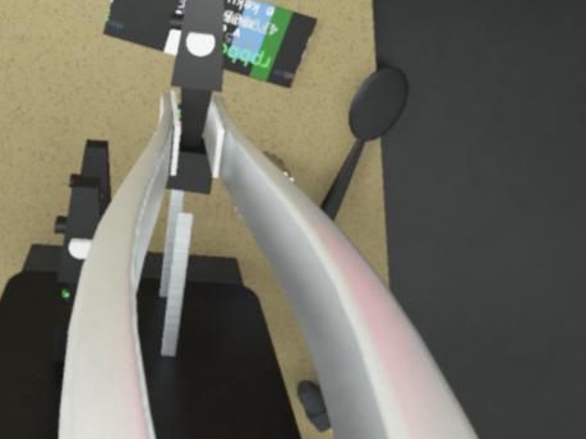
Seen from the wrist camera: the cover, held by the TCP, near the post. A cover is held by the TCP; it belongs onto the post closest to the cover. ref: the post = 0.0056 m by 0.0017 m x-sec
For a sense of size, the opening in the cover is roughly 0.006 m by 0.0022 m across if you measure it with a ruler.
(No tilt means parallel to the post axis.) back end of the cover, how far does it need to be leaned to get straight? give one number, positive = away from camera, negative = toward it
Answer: +3°
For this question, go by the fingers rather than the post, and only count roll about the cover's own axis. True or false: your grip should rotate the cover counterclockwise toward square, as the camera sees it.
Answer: True
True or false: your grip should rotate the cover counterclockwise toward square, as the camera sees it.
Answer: True
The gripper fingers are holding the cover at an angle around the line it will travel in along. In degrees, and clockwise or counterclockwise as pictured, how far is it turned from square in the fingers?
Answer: 9 degrees, clockwise
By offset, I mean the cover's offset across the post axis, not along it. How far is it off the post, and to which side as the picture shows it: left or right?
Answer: 0.9 mm to the left
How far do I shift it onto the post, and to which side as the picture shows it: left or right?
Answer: 0.9 mm to the right
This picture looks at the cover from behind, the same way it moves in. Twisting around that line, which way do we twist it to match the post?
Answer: Counterclockwise.
